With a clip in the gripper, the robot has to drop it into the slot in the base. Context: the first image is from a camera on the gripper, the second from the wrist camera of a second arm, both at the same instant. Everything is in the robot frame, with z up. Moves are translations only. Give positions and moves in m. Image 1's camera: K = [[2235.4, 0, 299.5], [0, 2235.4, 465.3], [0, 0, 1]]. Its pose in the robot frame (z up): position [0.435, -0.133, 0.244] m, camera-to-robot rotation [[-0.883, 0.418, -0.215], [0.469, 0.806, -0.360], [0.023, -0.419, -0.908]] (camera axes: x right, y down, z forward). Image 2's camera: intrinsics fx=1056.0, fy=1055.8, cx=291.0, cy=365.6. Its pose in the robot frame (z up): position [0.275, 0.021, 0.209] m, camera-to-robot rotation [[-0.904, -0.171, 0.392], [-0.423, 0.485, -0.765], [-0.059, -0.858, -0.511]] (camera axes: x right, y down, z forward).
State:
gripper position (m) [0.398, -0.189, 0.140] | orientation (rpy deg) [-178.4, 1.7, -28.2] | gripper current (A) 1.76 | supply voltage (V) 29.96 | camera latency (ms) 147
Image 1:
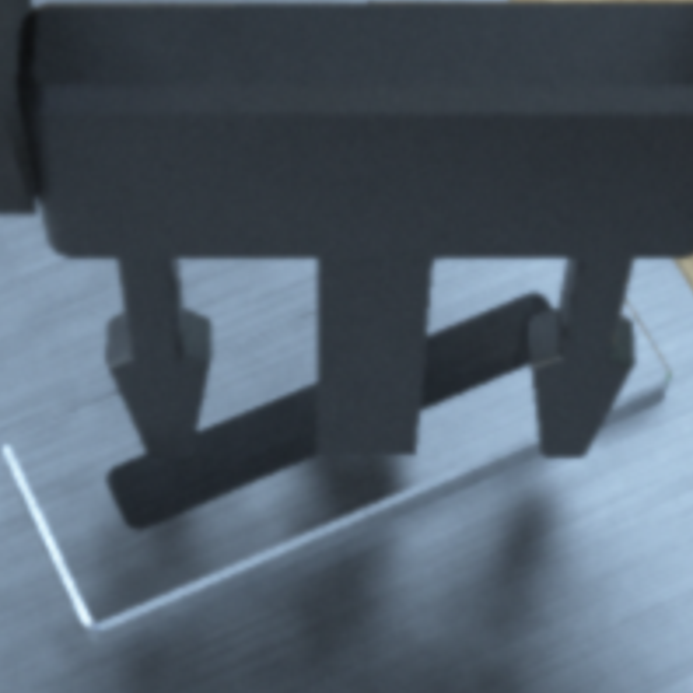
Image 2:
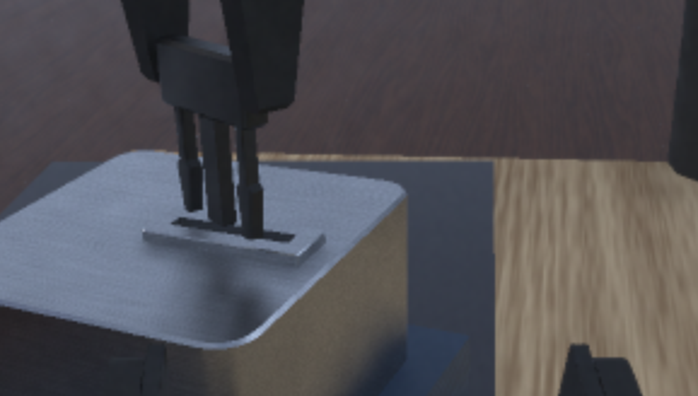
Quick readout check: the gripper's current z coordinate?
0.140
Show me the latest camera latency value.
147 ms
